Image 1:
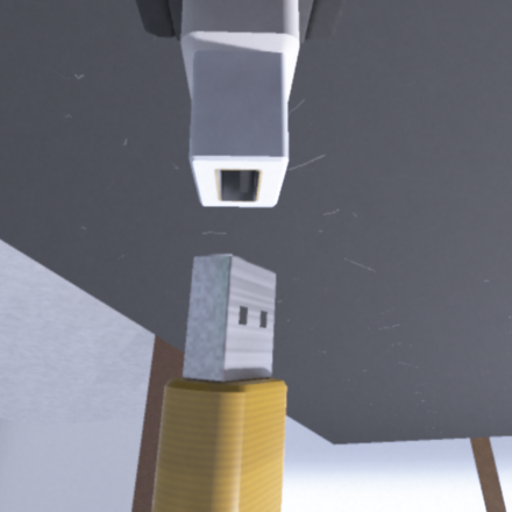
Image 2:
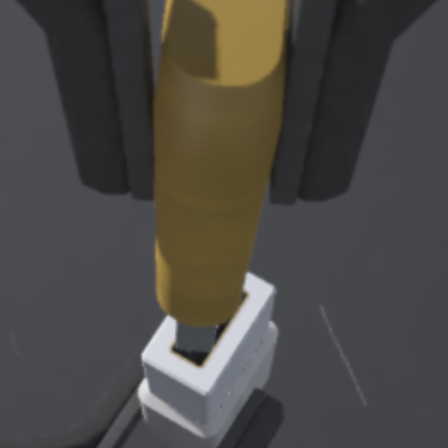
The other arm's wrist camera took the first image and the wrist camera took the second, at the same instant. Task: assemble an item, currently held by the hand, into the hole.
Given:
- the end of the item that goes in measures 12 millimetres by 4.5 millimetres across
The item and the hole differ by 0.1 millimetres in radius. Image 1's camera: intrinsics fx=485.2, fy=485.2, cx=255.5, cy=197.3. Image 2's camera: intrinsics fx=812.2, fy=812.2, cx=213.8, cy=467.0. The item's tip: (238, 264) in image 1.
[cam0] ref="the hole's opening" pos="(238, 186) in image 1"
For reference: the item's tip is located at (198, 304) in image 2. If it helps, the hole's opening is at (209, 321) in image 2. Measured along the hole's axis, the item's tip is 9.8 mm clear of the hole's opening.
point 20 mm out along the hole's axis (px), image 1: (236, 360)
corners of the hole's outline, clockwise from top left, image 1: (217, 169), (260, 169), (256, 201), (220, 200)
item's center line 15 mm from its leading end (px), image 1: (228, 410)
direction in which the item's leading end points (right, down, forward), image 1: [0.06, -0.96, 0.29]
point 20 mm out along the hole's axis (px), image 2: (210, 244)
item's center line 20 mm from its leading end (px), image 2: (207, 217)
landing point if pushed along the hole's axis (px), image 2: (198, 337)
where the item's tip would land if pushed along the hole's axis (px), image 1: (239, 180)

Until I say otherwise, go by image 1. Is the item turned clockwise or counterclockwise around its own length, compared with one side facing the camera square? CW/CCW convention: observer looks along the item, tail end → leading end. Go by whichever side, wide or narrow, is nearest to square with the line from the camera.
counterclockwise

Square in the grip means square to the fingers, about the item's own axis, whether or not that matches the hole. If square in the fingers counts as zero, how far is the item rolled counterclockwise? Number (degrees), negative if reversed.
-4

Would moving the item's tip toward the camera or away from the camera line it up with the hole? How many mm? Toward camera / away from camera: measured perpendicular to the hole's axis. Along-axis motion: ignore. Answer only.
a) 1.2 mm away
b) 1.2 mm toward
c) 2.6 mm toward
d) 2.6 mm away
d

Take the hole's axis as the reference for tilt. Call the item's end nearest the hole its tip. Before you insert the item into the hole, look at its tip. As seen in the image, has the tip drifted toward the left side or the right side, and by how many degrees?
The right side, 3 degrees

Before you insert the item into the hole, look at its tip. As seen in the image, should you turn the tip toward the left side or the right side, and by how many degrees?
The left side, 3 degrees

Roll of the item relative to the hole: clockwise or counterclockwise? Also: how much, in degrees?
counterclockwise, 26 deg
